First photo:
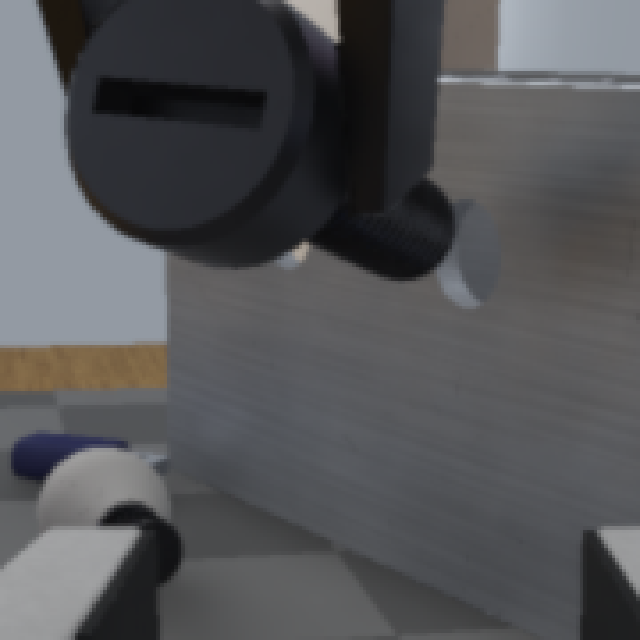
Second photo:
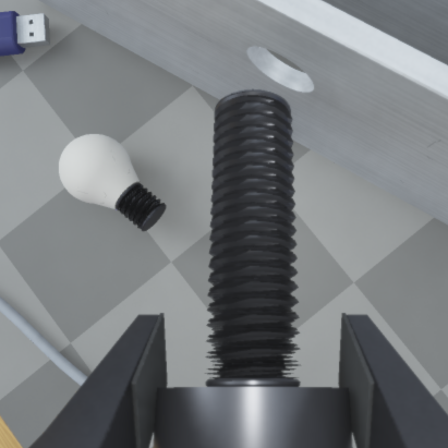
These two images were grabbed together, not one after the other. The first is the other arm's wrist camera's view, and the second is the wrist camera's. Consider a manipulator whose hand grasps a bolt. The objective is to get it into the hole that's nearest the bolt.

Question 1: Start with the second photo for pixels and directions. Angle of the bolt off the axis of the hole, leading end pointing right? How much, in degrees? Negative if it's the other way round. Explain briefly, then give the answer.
Leading end at [252, 110]
50 mm back along its center line: [252, 311]
If it were straight, that would be at [152, 283]
The difference has a component of 92.8 px right
At about 4.32 px/mm, that's 92.8 / 4.32 = 21.5 mm
Its back end leans asin(21.5 / 50) = 25° that way, so its leading end points left
Answer: -25
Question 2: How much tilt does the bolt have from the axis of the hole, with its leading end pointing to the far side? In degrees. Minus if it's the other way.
24
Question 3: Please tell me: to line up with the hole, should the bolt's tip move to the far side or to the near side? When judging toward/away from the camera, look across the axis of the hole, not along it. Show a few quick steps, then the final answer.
The second photo: leading end at [252, 110], hole at [280, 70]
The first photo: leading end at [407, 229], hole at [466, 253]
Let g be the gap along the axis, d the offset away from the second photo's camera, and s the offset to the right in the second photo
s ≈ -0.9 mm
In the second photo it looks 11.8 mm out along the axis: 0.95 g + 0.31 d = 11.8
In the first photo it looks -4.9 mm across the axis (down is positive): 0.94 d + 0.33 s = -4.9
Solving: g = 14.0 mm, d = -4.9 mm
Answer: far side
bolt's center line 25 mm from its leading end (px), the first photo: [352, 199]
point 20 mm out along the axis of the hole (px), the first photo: [379, 259]
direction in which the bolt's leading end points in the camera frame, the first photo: [0.39, 0.06, 0.92]
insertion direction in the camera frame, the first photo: [0.82, -0.13, 0.56]
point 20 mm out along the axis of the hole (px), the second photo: [242, 135]
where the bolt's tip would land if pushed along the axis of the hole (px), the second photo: [280, 63]
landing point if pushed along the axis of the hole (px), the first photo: [467, 226]
